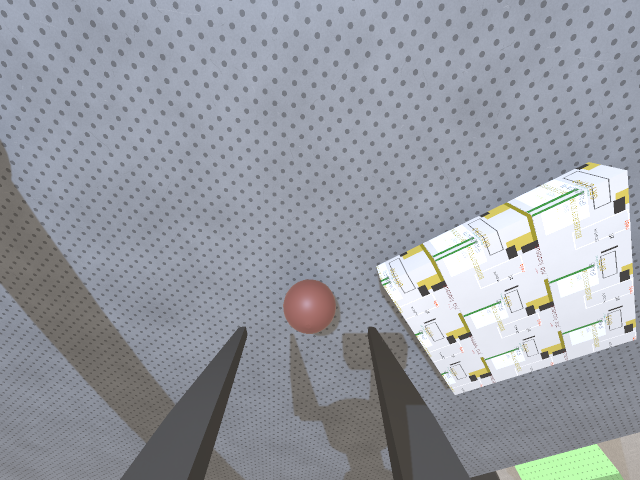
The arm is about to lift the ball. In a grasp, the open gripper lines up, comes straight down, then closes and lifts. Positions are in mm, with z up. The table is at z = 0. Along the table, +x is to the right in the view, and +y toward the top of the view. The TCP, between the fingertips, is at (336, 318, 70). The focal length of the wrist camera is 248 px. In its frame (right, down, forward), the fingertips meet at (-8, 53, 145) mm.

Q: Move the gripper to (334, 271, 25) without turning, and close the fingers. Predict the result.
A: It slips out as the fingers close.

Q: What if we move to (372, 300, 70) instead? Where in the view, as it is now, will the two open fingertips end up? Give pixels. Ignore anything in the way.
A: (308, 351) and (423, 351)

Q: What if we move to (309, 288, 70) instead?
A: (211, 362) and (321, 362)

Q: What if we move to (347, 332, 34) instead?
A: (274, 274) and (377, 274)

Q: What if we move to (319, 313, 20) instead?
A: (242, 283) and (334, 283)
